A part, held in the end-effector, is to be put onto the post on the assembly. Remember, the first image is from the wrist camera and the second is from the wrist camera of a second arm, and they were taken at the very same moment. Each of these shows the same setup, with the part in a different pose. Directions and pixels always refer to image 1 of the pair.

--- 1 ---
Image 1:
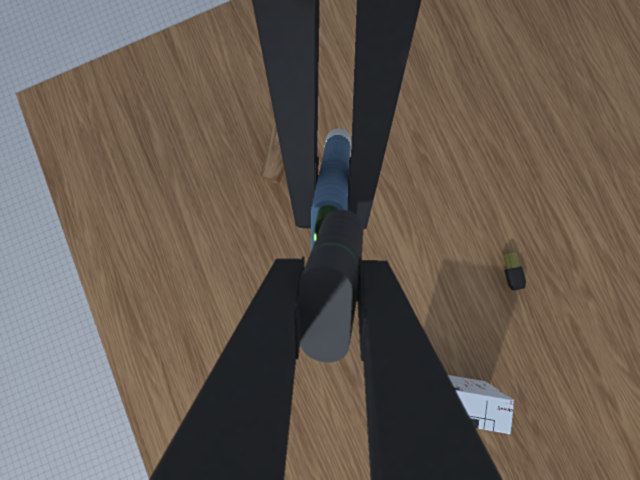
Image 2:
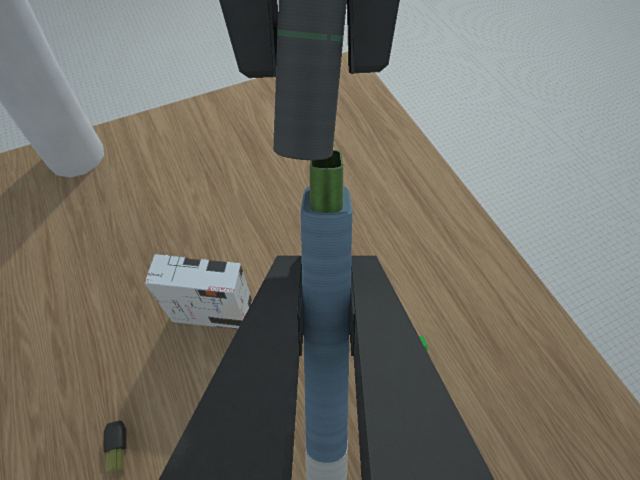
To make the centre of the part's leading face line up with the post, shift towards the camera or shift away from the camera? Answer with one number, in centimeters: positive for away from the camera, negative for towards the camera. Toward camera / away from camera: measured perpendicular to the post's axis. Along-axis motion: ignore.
0.2

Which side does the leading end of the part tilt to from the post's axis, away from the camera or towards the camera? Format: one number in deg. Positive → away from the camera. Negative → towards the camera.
2

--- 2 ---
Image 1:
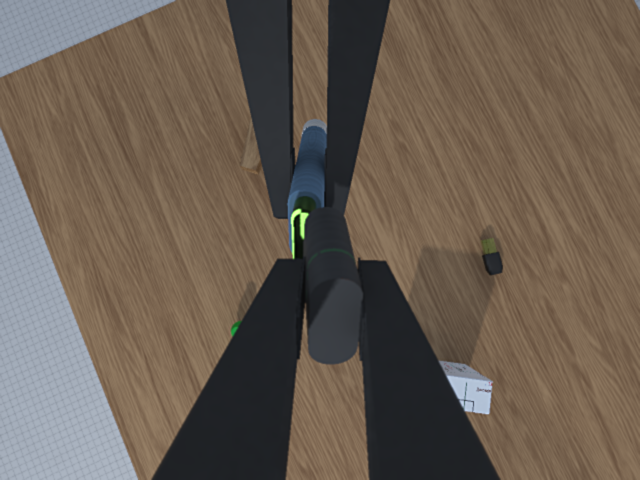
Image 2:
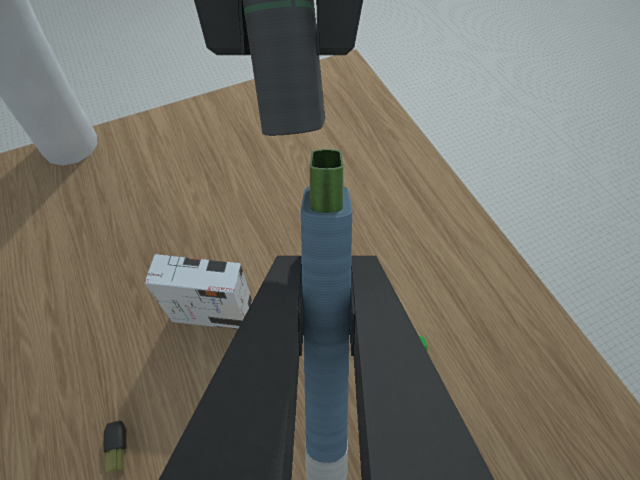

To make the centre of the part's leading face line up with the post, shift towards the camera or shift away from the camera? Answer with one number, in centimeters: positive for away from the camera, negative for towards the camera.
0.3

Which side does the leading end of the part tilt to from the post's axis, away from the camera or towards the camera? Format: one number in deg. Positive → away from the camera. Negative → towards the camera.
-2

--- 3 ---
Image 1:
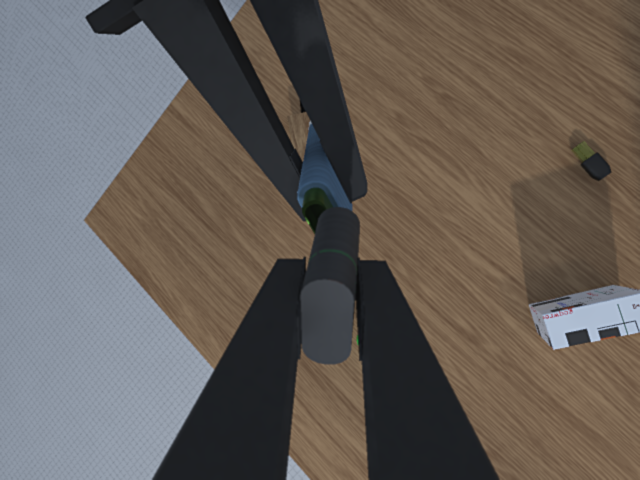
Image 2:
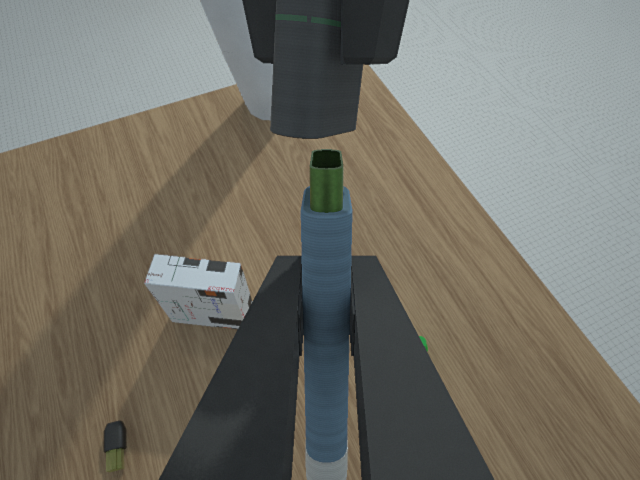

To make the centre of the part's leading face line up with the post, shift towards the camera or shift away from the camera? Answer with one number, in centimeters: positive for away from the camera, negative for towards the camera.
-0.2

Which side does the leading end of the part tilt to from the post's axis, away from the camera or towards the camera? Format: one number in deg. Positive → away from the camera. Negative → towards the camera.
-3

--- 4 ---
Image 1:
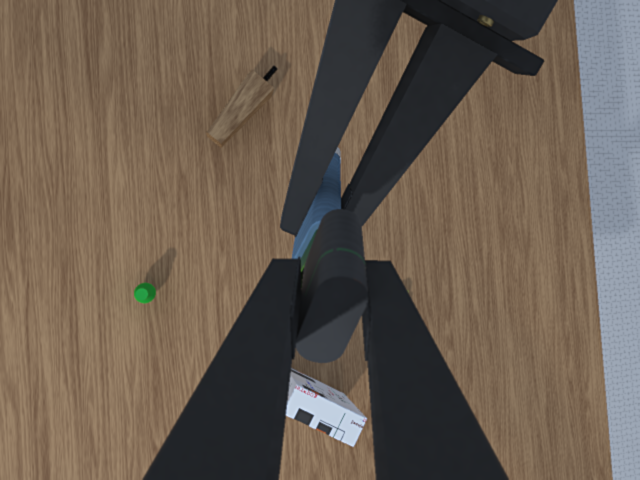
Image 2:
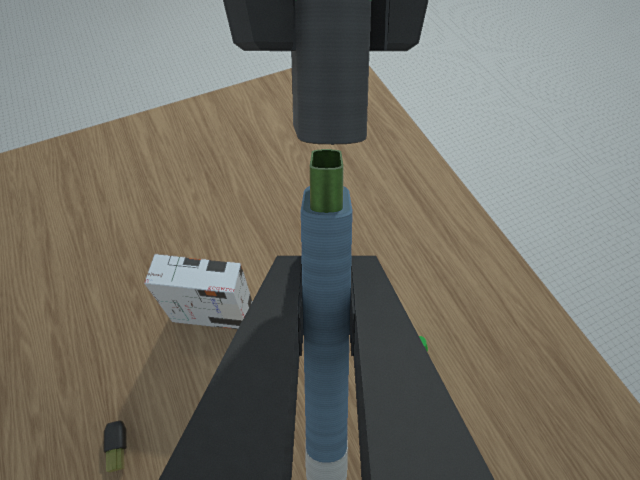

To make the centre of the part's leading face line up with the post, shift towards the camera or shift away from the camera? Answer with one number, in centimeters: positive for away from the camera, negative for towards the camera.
1.3

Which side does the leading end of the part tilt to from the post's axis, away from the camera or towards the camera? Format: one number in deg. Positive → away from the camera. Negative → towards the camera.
0

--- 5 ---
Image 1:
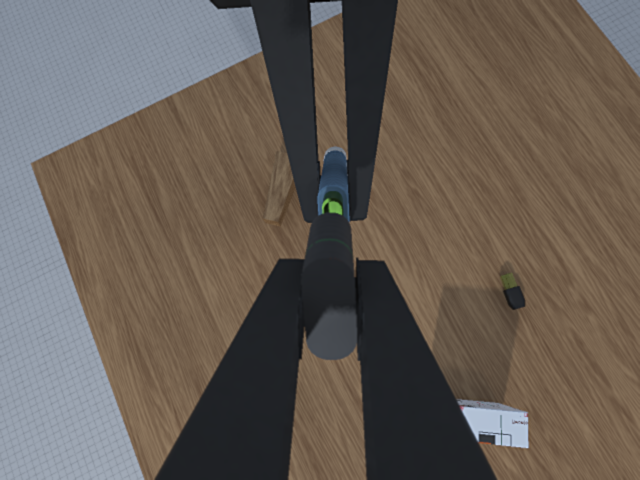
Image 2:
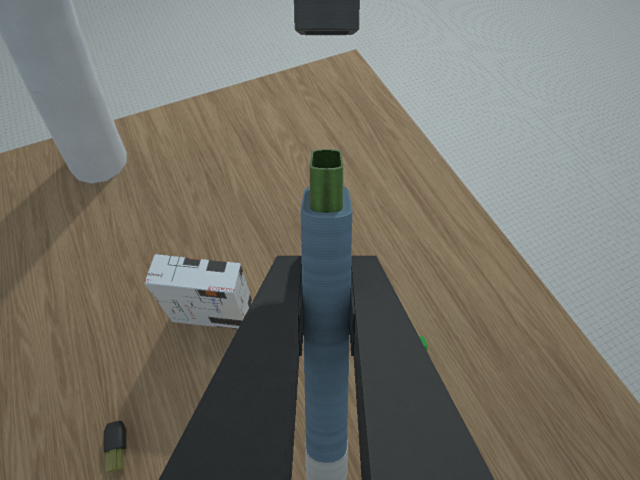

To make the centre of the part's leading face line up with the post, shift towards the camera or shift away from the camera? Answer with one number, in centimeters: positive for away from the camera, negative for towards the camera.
0.1

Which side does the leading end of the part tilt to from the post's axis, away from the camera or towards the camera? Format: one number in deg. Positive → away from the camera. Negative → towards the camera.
0
